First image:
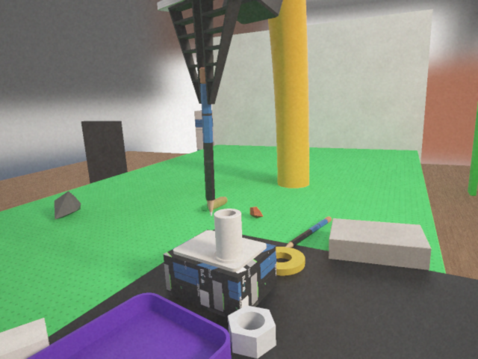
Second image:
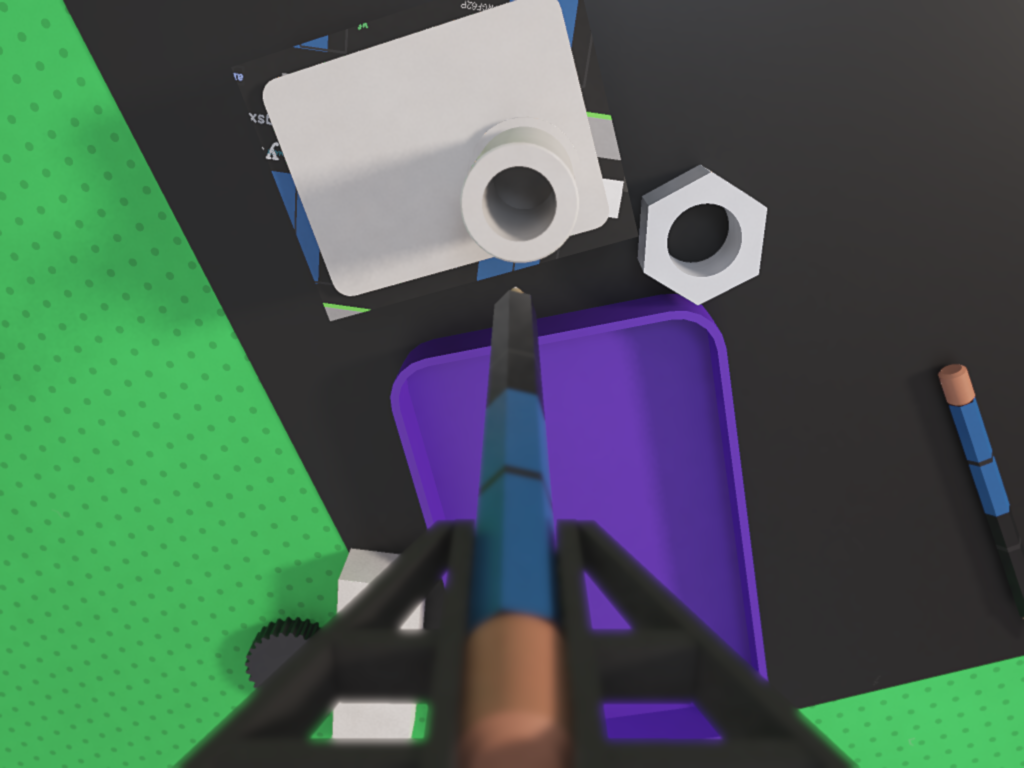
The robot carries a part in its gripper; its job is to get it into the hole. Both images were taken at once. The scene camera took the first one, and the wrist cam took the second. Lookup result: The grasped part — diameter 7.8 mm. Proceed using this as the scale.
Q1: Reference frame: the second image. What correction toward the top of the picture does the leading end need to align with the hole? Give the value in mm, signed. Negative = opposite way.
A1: +16
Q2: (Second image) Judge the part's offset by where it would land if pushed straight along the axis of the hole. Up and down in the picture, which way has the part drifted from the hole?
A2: Down
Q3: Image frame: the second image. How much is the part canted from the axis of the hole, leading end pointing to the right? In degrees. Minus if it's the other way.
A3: -2
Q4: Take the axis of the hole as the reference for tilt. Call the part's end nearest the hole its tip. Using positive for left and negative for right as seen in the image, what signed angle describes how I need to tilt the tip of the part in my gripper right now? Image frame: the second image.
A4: -2°
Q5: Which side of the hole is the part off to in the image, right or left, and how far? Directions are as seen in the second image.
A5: Left, 1 mm
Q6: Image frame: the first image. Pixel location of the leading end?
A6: (211, 215)
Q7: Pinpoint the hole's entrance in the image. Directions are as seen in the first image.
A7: (227, 213)
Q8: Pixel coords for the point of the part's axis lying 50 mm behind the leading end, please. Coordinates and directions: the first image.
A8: (208, 155)
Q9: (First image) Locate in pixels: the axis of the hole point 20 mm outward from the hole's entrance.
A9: (226, 190)
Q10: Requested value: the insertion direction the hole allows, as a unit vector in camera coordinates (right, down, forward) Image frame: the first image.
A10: [0.04, 0.97, 0.22]
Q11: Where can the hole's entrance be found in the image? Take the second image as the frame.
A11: (519, 204)
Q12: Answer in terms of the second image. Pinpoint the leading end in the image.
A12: (515, 289)
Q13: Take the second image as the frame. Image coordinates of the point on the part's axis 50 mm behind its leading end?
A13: (515, 384)
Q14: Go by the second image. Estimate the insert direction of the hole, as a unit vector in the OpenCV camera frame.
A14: [0.04, -0.38, 0.92]
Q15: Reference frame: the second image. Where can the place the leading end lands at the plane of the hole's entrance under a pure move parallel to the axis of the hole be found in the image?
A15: (515, 286)
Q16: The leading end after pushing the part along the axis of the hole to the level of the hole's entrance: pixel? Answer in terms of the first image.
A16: (211, 218)
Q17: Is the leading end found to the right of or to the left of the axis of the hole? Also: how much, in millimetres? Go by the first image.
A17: left, 14 mm
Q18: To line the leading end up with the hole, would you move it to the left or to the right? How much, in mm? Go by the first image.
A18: right, 14 mm
